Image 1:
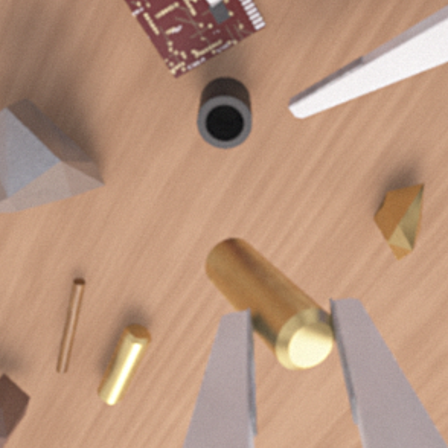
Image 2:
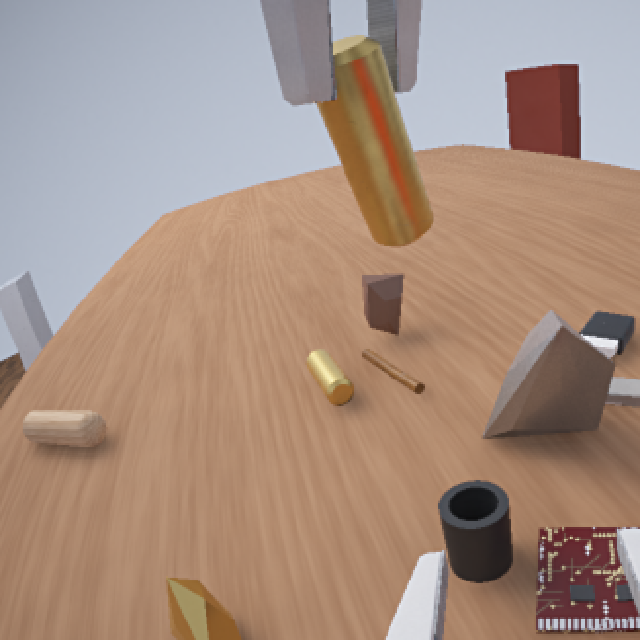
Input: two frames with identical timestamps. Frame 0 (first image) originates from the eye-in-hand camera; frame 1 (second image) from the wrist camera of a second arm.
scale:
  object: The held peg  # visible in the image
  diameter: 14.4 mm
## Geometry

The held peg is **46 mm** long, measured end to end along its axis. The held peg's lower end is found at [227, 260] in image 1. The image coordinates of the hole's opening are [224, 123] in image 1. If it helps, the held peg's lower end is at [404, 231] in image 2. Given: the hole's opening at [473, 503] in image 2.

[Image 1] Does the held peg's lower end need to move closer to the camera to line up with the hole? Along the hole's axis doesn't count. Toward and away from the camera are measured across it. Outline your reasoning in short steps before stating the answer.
Image 1: tip at [227, 260], hole at [224, 123]
Image 2: tip at [404, 231], hole at [473, 503]
Let g be the gap along the axis, d the offset away from image 1's camera, and s the offset to the right in image 1
s ≈ 2.1 mm
In image 1 it looks 36.3 mm out along the axis: 0.36 g + 0.93 d - 0.01 s = 36.3
In image 2 it looks 61.4 mm out along the axis: 0.74 g + 0.47 d - 0.49 s = 61.4
Solving: g = 79.0 mm, d = 8.5 mm
Final answer: Yes
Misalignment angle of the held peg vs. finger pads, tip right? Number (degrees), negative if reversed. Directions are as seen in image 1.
-24
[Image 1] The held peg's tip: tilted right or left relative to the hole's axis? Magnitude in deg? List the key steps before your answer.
Tip at [227, 260]
30 mm back along its center line: [277, 310]
If it were straight, that would be at [226, 333]
The difference has a component of 50.1 px right
At about 4.4 px/mm, that's 50.1 / 4.4 = 11.4 mm
Its rear end leans asin(11.4 / 30) = 22° that way, so its tip points left
Final answer: Left, 22 degrees
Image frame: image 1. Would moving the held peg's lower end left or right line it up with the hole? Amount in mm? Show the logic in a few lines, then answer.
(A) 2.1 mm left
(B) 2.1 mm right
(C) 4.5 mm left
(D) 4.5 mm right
Tip at [227, 260], hole at [224, 123]
Gap along the axis ≈ 79.1 mm
Pushed straight in, it lands at [229, 145]
Its miss has a component of 5.6 px right
Scale that way ≈ 2.66 px/mm
Offset = 5.6 / 2.66 = 2.1 mm
Final answer: A
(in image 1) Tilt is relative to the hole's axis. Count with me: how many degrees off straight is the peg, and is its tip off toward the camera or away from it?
10 degrees, away from the camera.
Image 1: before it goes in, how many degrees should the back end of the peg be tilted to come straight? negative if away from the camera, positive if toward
-10°
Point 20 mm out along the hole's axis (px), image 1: [223, 144]
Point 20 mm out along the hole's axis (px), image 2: [466, 449]
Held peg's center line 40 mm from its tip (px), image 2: [347, 73]
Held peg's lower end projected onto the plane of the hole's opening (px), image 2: [446, 496]
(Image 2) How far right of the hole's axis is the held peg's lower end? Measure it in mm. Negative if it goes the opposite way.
-7.6
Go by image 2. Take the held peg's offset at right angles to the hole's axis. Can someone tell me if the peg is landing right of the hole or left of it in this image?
It's landing left of it.
